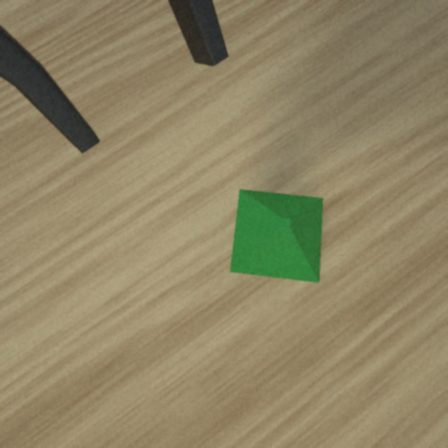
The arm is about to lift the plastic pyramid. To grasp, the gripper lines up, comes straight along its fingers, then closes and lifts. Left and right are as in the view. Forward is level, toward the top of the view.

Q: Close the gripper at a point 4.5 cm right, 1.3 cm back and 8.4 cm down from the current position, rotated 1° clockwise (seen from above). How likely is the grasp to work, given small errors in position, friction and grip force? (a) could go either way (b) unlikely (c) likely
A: b
